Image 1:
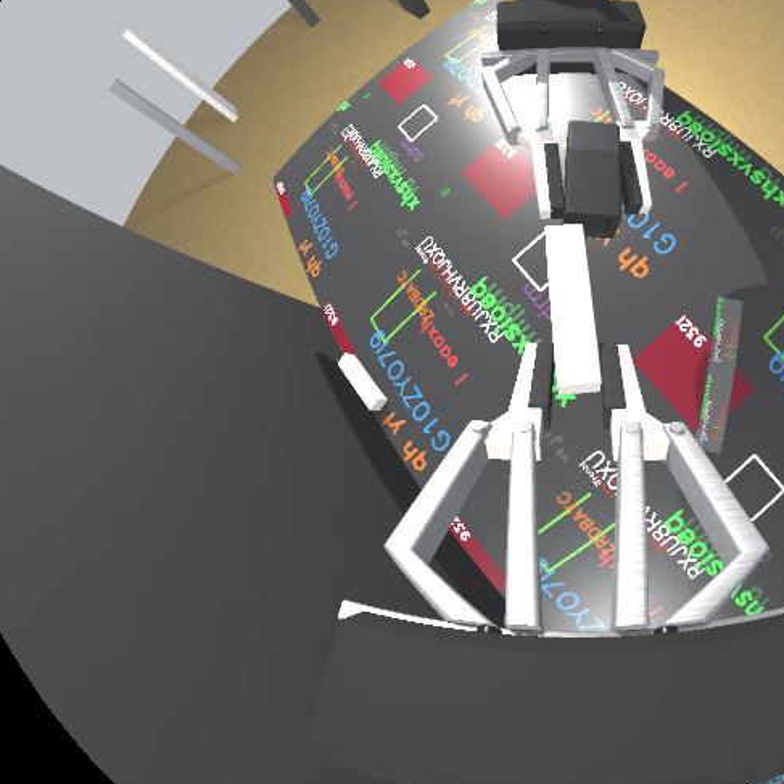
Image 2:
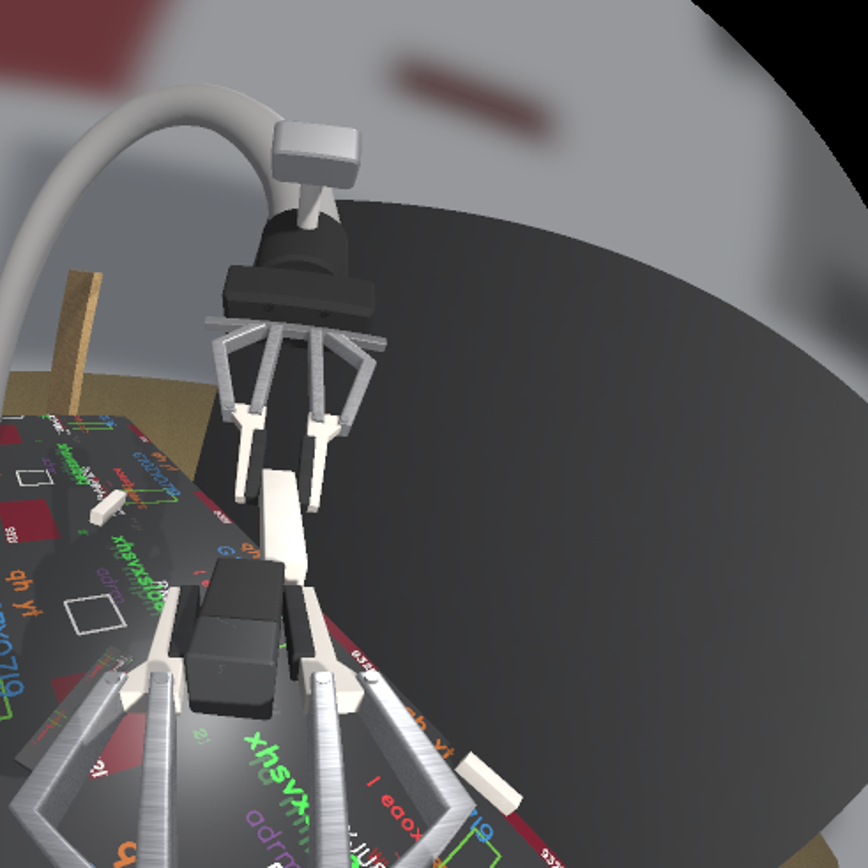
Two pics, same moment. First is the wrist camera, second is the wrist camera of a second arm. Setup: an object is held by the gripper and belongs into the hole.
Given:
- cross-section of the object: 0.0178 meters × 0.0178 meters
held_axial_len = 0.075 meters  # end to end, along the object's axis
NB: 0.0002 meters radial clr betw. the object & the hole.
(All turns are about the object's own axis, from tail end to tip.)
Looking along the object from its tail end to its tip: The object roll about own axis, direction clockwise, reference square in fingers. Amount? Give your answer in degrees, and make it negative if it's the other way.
-1
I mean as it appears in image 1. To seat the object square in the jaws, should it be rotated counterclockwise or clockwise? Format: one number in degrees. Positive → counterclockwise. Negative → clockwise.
-1
